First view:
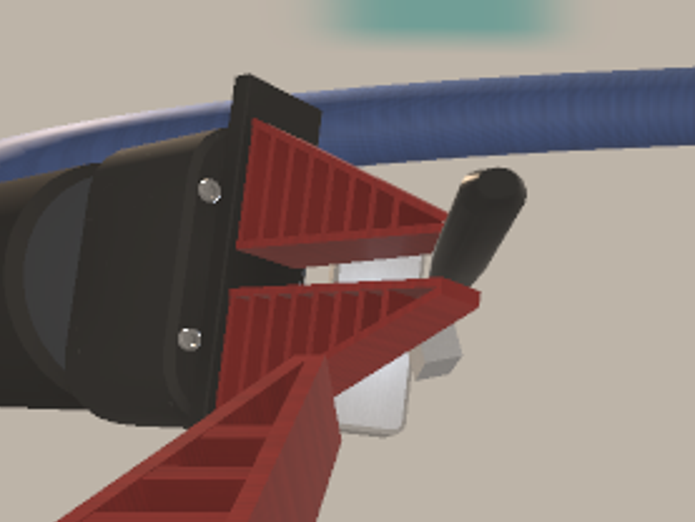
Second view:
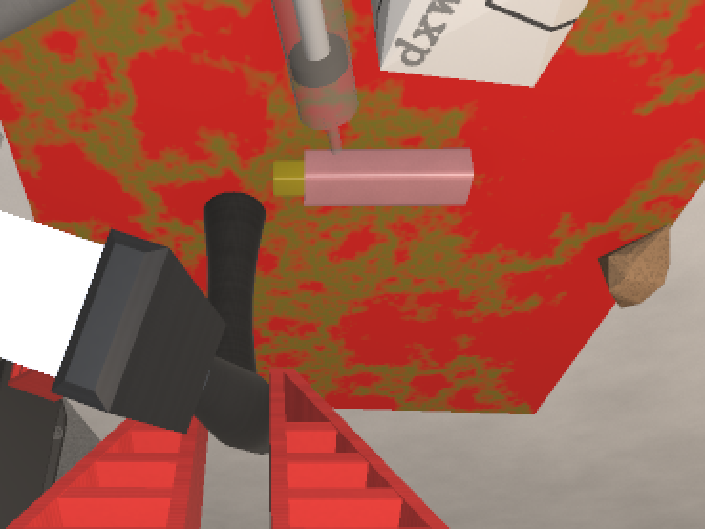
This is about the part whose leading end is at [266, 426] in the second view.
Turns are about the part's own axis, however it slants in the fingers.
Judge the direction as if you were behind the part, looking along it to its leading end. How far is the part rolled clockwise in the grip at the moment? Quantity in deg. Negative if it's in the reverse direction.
20

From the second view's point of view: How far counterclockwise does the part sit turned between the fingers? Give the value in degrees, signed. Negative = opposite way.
-20

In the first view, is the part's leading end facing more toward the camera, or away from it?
Toward
